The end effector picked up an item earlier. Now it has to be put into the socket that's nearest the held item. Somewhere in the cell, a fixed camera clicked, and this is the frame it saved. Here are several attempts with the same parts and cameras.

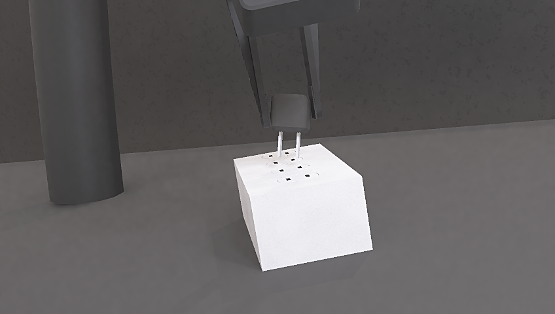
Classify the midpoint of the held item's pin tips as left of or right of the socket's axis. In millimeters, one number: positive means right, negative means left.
0
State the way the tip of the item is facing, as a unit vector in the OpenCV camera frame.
[-0.06, 1.00, -0.02]
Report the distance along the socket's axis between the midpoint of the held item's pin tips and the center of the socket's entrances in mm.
7 mm

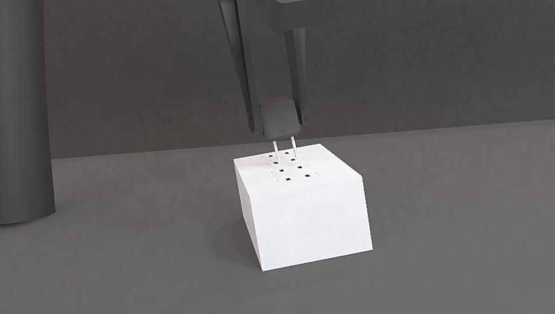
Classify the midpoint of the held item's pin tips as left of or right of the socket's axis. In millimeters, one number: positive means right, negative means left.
-1
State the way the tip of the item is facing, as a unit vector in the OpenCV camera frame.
[0.23, 0.95, 0.21]
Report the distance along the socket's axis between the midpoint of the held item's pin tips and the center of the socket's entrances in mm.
5 mm

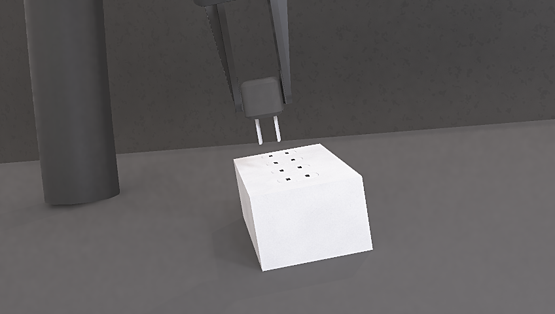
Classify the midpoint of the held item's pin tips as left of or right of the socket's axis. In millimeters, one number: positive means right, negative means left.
-11
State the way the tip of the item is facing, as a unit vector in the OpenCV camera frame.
[0.17, 0.98, 0.13]
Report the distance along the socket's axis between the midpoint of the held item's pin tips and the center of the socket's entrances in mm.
21 mm
